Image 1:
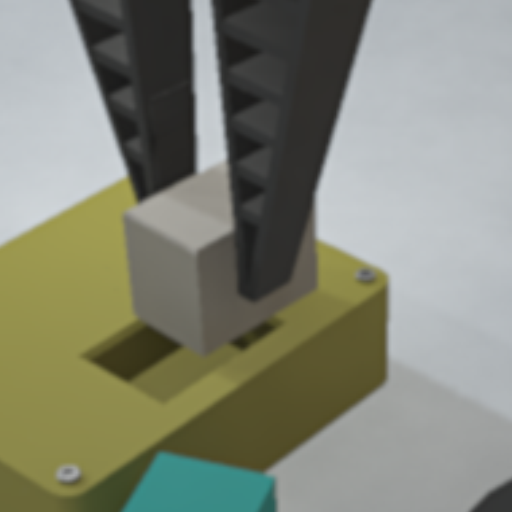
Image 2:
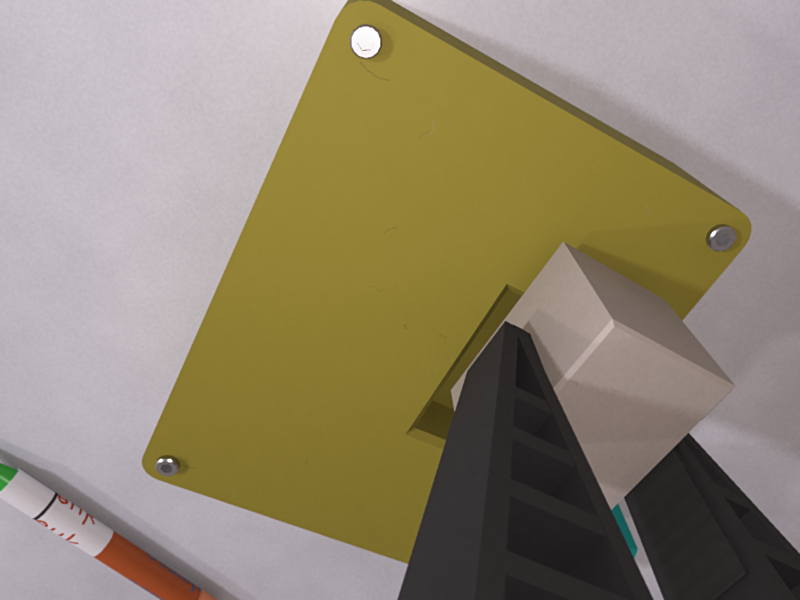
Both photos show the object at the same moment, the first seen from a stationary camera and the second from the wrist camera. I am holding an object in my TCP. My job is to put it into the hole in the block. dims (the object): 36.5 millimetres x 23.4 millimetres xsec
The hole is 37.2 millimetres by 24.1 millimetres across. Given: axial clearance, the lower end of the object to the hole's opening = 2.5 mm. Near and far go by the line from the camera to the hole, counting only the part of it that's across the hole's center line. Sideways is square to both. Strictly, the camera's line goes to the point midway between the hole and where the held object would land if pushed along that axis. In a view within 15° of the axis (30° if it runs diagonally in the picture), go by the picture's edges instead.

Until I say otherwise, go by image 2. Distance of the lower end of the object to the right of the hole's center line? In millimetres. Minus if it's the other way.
10.9
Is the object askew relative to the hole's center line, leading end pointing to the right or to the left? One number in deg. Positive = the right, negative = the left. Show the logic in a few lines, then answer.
Leading end at [553, 344]
20 mm back along its center line: [582, 410]
If it were straight, that would be at [582, 410]
The difference has a component of 0.0 px to the right
At about 6.23 px/mm, that's 0.0 / 6.23 = 0.0 mm
Its back end leans asin(0.0 / 20) = 0° that way
Answer: 0
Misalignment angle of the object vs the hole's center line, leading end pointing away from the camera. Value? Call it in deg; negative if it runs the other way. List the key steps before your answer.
If it were straight, the object would be seen about 36° from end-on
It's seen about 36° from end-on
Its back end leans 36 - 36 = 0°
Answer: 0
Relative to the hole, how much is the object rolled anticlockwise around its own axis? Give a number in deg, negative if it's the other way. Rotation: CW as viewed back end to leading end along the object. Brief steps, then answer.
Across its leading end, its midline runs from [500, 408] to [611, 272]
Matched to the hole, that would run from [504, 410] to [608, 270]
So it's rolled about 3° clockwise
Answer: -3
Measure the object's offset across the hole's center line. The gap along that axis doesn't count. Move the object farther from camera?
Yes
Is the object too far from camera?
No
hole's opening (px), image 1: [184, 339]
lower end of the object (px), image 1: [226, 303]
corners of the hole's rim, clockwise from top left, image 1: [87, 355], [202, 283], [278, 323], [163, 399]
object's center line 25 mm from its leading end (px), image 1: [220, 210]
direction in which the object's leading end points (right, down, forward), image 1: [-0.02, 0.72, 0.70]
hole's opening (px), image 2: [510, 388]
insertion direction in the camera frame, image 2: [-0.03, -0.48, 0.88]
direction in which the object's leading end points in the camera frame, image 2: [-0.03, -0.48, 0.88]
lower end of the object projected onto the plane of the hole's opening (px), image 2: [550, 337]
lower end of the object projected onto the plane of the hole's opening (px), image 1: [227, 312]
